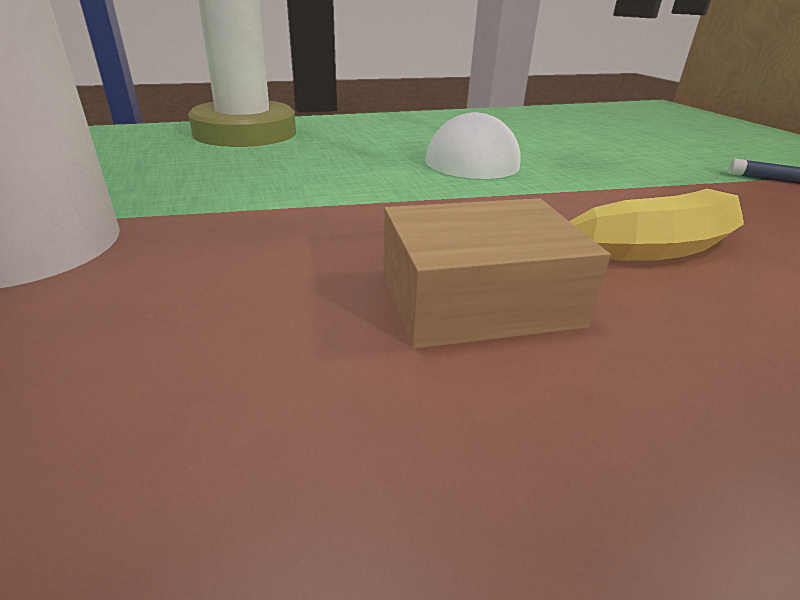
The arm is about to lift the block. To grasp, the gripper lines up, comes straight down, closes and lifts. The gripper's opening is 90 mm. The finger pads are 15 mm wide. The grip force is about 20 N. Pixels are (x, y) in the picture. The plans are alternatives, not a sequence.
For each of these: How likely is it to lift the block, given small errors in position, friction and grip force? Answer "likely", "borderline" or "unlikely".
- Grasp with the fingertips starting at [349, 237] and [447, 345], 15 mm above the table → unlikely
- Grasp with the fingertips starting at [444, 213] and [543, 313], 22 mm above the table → likely
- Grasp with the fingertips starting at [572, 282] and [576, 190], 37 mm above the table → unlikely
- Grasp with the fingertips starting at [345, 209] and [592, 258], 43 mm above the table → unlikely
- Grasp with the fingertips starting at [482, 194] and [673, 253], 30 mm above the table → unlikely
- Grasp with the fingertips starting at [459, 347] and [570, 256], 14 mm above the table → unlikely
